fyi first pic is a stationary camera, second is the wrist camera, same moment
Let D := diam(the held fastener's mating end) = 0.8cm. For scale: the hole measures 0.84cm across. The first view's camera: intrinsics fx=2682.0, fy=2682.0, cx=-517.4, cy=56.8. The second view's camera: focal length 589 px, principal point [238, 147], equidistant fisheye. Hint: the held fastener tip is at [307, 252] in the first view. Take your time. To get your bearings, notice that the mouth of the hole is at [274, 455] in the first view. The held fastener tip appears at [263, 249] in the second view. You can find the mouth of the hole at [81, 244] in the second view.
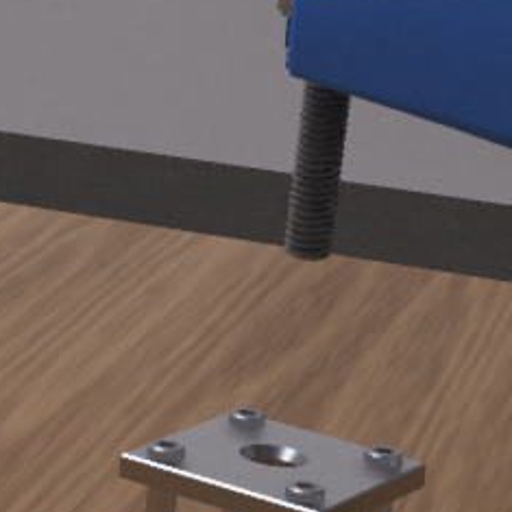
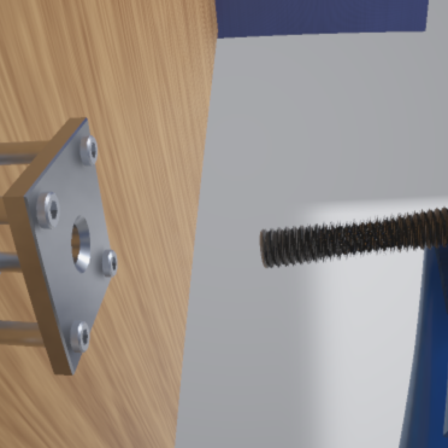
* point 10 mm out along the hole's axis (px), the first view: [280, 400]
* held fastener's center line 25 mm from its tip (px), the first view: [324, 116]
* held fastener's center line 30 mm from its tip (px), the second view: [419, 230]
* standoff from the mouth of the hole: 36.8 mm
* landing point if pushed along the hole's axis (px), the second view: [79, 251]
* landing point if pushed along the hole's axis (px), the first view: [284, 457]
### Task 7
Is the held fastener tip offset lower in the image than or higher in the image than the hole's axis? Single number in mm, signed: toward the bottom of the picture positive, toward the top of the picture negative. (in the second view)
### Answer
1.5
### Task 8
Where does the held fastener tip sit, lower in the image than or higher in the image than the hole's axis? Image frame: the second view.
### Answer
lower
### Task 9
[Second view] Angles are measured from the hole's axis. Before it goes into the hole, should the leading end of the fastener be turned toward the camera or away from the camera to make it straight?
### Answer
toward
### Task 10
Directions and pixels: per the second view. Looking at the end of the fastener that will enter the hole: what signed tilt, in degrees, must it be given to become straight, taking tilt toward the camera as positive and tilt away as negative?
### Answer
8°
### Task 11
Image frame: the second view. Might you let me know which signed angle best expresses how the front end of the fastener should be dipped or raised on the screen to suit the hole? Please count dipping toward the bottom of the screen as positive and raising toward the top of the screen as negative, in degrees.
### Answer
-4°
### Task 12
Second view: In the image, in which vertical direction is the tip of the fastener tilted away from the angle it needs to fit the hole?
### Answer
Down
